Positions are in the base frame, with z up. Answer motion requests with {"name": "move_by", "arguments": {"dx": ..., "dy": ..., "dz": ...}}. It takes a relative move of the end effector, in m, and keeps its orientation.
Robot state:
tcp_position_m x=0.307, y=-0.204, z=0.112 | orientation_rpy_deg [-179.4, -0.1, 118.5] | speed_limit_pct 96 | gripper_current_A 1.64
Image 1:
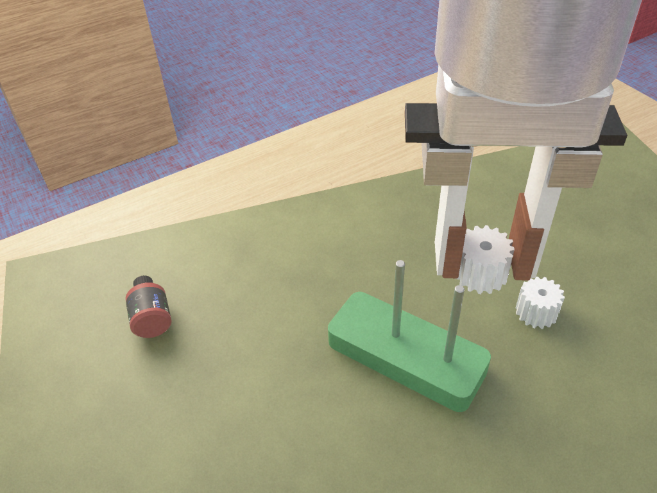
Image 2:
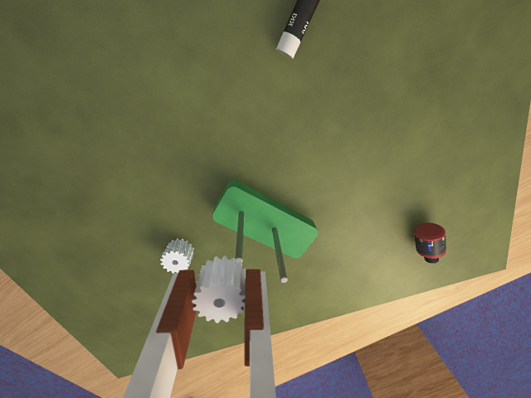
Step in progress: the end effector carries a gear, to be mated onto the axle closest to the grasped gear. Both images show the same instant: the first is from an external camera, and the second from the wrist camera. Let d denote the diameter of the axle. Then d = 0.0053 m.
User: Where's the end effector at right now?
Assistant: x=0.307, y=-0.204, z=0.112
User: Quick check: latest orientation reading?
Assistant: [-179.4, -0.1, 118.5]
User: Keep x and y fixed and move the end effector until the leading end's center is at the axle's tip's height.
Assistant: {"name": "move_by", "arguments": {"dx": 0.000, "dy": 0.000, "dz": -0.016}}
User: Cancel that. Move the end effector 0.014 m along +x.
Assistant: {"name": "move_by", "arguments": {"dx": 0.014, "dy": 0.000, "dz": 0.000}}
